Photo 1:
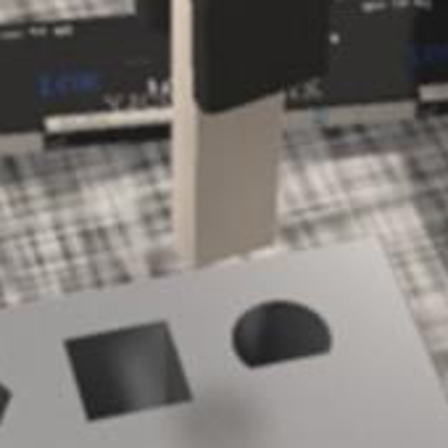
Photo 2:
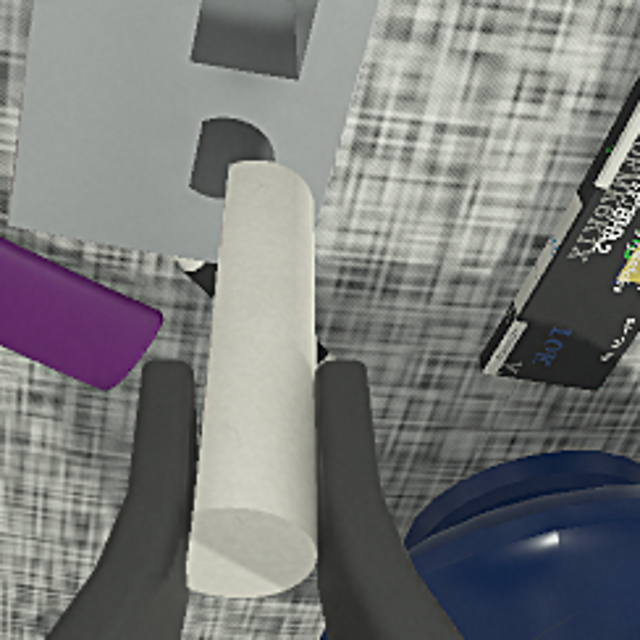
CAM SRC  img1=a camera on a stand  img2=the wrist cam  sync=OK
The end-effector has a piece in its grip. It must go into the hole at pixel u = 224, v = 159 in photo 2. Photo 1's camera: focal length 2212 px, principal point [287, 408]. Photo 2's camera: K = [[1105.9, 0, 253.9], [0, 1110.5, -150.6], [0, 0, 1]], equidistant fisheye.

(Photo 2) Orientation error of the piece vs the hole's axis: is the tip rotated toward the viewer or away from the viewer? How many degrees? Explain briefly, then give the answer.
If it were straight, the piece would be seen about 37° from end-on
It's seen about 36° from end-on
Its back end leans 37 - 36 = 1° toward the viewer, so its tip points away from the viewer
Answer: Away, 1 degree

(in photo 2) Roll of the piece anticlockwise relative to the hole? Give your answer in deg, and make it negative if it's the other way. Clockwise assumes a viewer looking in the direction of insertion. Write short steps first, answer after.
Across its tip, its midline runs from [212, 201] to [301, 211]
Matched to the hole, that would run from [213, 198] to [300, 214]
So it's rolled about 5° anticlockwise
Answer: 5

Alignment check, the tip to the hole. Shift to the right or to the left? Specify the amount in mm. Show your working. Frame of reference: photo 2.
Tip at [256, 206], hole at [224, 159]
Gap along the axis ≈ 21.5 mm
Pushed straight in, it lands at [257, 116]
Its miss has a component of 31.5 px to the right
Scale that way ≈ 6.89 px/mm
Offset = 31.5 / 6.89 = 4.6 mm
Answer: Left, 4.6 mm

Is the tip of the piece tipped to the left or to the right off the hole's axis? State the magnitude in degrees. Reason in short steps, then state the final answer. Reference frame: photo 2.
Tip at [256, 206]
50 mm back along its center line: [237, 518]
If it were straight, that would be at [256, 524]
The difference has a component of 18.9 px to the left
At about 11.02 px/mm, that's 18.9 / 11.02 = 1.7 mm
Its back end leans asin(1.7 / 50) = 2° that way, so its tip points to the right
Answer: Right, 2 degrees

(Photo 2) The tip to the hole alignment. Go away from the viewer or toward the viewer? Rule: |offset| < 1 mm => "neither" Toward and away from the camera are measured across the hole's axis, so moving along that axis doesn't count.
Away

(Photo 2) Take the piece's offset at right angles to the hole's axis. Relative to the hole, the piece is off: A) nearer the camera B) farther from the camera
A
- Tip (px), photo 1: [224, 235]
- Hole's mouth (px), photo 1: [281, 338]
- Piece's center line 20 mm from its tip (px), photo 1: [226, 138]
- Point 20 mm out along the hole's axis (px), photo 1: [287, 248]
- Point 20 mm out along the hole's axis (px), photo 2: [220, 244]
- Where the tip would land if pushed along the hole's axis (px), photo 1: [220, 333]

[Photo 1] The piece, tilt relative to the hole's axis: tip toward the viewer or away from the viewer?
Away

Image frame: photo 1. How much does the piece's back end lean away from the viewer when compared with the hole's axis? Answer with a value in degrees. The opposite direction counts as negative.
-2
